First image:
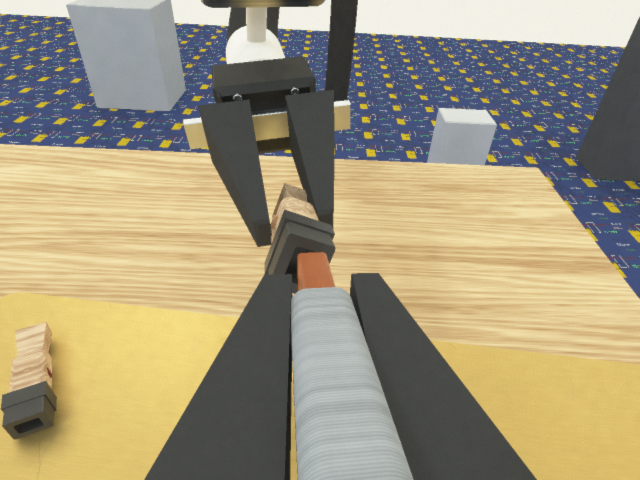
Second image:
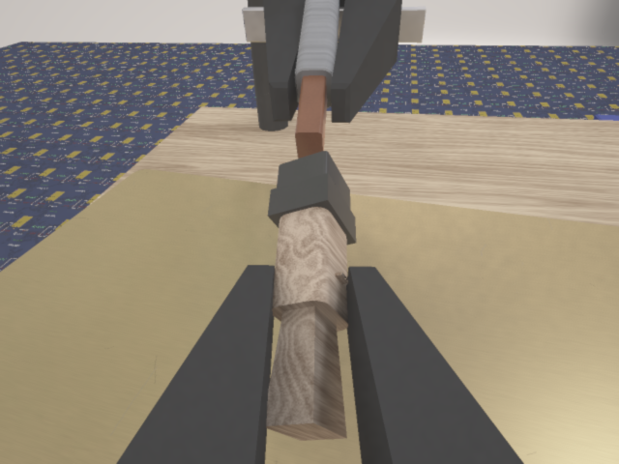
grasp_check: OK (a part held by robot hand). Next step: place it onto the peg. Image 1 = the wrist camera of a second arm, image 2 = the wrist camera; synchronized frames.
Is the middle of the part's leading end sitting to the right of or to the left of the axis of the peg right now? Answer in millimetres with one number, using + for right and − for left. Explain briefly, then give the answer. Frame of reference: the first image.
Leading end at [302, 266], peg at [312, 272]
Gap along the axis ≈ 12.1 mm
Pushed straight on, it lands at [303, 281]
Its miss has a component of 9.5 px left
Scale that way ≈ 3.03 px/mm
Offset = 9.5 / 3.03 = 3.1 mm
Answer: -3.1
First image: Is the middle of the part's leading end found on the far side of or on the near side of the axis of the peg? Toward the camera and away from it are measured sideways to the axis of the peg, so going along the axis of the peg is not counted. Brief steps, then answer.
The first image: leading end at [302, 266], peg at [312, 272]
The second image: leading end at [315, 178], peg at [309, 146]
Let g be the gap along the axis, d the offset away from the first image's camera, and s the offset to the right in the first image
s ≈ -3.1 mm
In the first image it looks 2.4 mm out along the axis: 0.41 g - 0.91 d - 0.03 s = 2.4
In the second image it looks 10.6 mm out along the axis: 0.71 g + 0.71 d + 0.01 s = 10.6
Solving: g = 12.1 mm, d = 2.9 mm
Answer: far side
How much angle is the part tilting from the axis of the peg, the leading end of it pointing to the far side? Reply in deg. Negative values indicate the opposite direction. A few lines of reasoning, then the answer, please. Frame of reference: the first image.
Leading end at [302, 266]
50 mm back along its center line: [293, 222]
If it were straight, that would be at [296, 225]
The difference has a component of 3.8 px to the near side
At about 2.04 px/mm, that's 3.8 / 2.04 = 1.9 mm
Its rear end leans asin(1.9 / 50) = 2° that way, so its leading end points to the far side
Answer: 2
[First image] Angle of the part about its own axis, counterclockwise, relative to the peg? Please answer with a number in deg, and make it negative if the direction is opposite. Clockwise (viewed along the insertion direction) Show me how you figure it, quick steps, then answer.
Across its leading end, its midline runs from [277, 259] to [325, 273]
Matched to the peg, that would run from [276, 268] to [327, 265]
So it's rolled about 21° counterclockwise
Answer: 21
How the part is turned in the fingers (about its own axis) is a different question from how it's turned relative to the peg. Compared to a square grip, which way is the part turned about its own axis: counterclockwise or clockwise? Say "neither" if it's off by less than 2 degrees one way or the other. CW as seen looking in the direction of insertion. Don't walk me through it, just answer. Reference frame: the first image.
counterclockwise
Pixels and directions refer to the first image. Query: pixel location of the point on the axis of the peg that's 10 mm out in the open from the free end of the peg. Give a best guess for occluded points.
[310, 260]
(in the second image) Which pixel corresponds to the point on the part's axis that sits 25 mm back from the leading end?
[313, 237]
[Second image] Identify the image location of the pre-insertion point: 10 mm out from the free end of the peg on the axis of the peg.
[307, 167]
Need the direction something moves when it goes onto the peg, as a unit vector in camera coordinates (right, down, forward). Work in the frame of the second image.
[0.05, -0.83, 0.56]
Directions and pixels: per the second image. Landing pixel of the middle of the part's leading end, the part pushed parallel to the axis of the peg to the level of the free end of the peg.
[317, 153]
